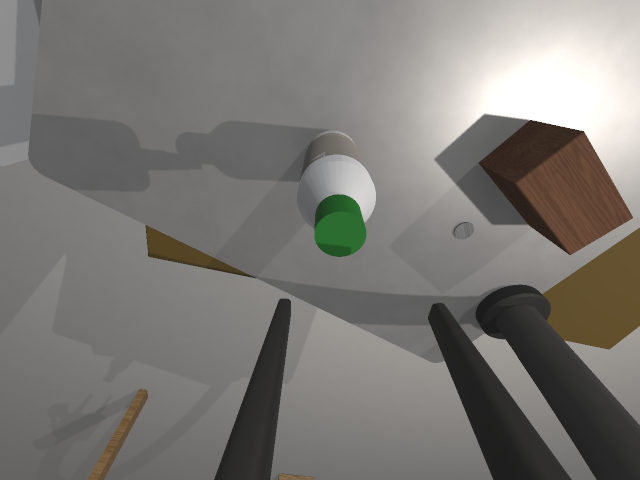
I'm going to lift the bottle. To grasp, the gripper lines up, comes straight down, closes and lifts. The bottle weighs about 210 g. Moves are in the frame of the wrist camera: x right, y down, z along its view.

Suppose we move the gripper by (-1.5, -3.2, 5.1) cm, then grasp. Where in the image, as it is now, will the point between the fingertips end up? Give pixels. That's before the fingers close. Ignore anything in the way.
(324, 237)

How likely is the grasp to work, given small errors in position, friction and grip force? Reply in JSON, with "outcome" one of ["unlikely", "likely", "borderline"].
{"outcome": "unlikely"}

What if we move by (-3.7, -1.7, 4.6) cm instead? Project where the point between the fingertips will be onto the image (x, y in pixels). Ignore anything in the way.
(288, 262)

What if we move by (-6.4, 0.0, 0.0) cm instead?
(214, 309)

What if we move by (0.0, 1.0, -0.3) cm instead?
(361, 335)

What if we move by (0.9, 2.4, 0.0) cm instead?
(382, 363)

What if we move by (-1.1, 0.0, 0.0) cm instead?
(336, 309)

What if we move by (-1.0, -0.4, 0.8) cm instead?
(337, 296)

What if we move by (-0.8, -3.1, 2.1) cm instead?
(338, 238)
